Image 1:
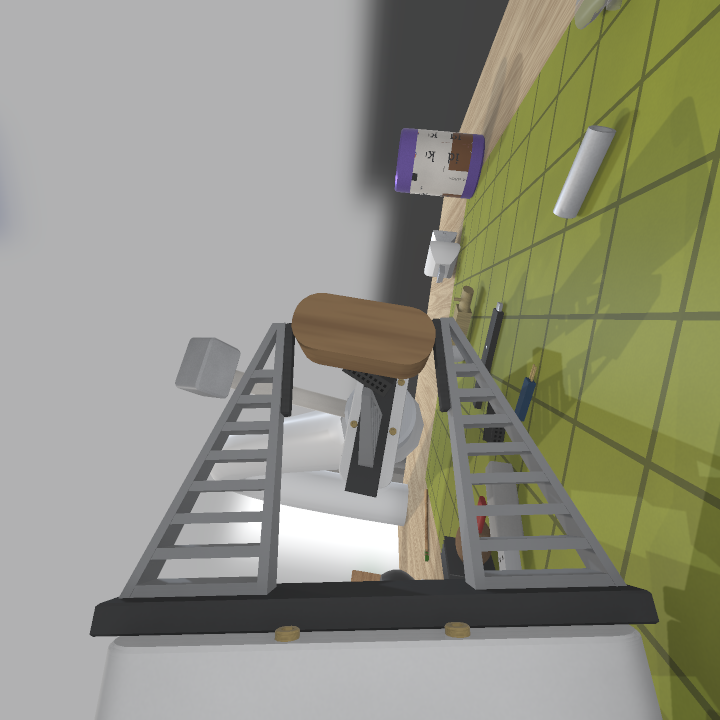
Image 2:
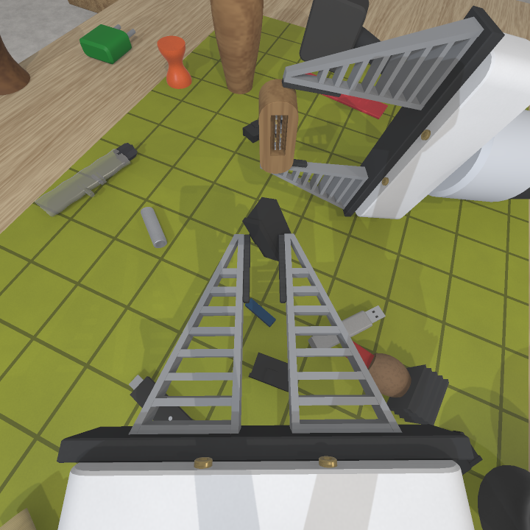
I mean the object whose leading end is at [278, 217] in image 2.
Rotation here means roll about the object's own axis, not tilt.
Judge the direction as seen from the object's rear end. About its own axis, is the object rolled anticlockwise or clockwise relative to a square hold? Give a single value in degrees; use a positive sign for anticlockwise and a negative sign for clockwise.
24
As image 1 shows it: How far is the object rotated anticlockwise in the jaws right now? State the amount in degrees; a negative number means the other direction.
-24
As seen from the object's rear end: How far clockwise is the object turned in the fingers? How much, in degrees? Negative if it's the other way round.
-24
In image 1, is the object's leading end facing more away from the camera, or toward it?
toward
